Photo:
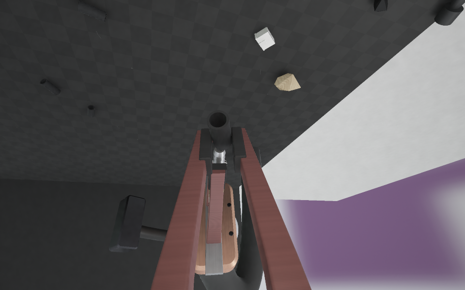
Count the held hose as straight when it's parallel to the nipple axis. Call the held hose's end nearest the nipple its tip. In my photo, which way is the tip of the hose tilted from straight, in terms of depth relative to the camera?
Away from the camera

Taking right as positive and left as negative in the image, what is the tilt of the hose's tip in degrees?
7°

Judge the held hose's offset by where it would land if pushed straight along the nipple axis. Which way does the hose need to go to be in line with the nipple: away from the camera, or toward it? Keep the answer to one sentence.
It needs to go away from the camera.

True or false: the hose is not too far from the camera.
True

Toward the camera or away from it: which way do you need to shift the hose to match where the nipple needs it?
Away

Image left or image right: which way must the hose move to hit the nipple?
Image left

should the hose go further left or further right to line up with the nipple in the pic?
further left

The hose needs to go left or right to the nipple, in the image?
Left
